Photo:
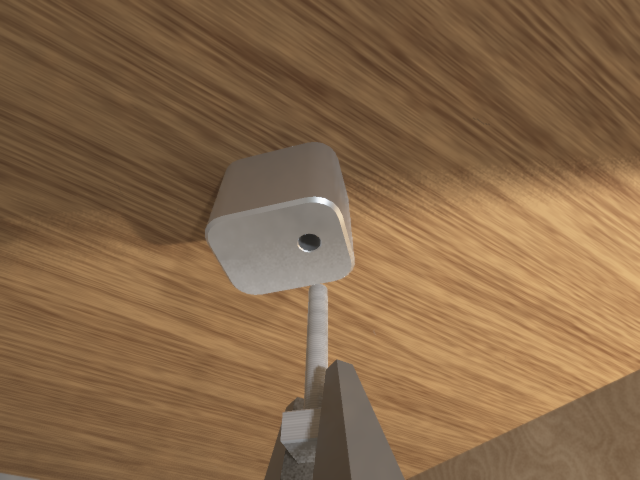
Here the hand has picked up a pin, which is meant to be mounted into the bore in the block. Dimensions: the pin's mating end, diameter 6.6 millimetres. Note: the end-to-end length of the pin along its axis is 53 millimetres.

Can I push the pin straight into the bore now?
No. Shift the pin 3.4 mm left and 2.4 mm closer to the camera. Then slide it straight in.
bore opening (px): (309, 243)
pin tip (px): (318, 289)
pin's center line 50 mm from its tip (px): (315, 438)
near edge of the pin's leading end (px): (318, 283)
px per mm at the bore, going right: 2.6
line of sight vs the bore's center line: 41°
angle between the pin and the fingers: 1°
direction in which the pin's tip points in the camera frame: [0.01, -0.66, 0.75]
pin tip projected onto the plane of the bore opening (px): (318, 248)
